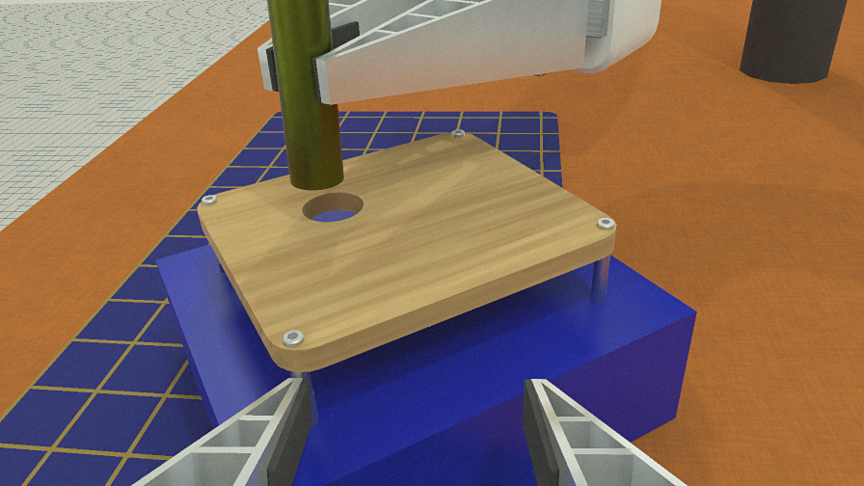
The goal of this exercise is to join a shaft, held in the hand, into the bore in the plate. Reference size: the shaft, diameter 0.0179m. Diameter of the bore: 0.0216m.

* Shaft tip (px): (317, 179)
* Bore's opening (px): (332, 206)
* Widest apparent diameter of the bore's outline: 62 px
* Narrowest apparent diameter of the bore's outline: 29 px
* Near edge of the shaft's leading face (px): (318, 190)
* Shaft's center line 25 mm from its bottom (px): (309, 107)
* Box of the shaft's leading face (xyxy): [290, 168, 344, 190]
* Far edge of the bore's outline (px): (330, 193)
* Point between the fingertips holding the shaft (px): (293, 75)
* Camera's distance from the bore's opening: 23.9 cm
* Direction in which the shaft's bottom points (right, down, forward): [0.02, 0.87, 0.49]
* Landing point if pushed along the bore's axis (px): (322, 212)
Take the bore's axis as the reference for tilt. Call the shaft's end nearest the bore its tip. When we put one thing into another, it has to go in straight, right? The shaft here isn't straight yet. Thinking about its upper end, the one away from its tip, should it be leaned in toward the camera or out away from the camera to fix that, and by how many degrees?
In toward the camera, 2 degrees.
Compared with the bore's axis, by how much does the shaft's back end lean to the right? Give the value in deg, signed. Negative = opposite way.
+2
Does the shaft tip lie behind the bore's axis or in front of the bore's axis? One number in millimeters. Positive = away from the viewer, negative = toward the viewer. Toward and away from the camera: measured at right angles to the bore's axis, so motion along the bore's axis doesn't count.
-3
